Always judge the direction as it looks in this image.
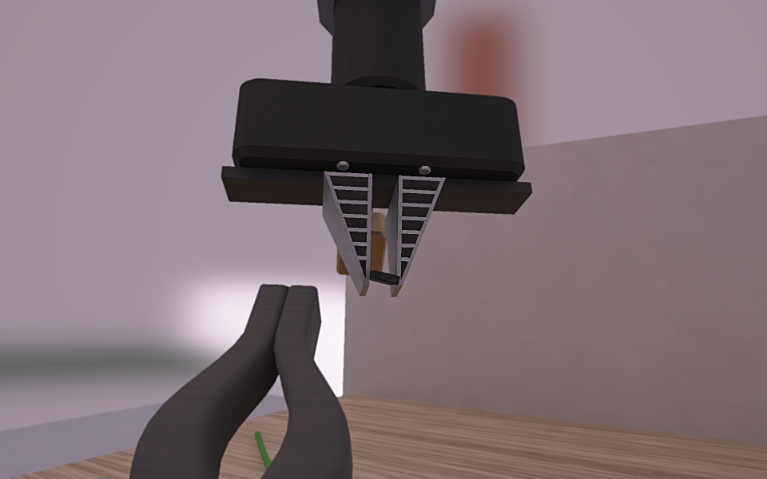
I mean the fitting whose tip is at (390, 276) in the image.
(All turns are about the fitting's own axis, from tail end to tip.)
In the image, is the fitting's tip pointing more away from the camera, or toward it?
Toward
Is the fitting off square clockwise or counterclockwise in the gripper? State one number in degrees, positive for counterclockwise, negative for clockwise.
-12
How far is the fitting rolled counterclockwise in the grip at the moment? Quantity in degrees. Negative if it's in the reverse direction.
-12
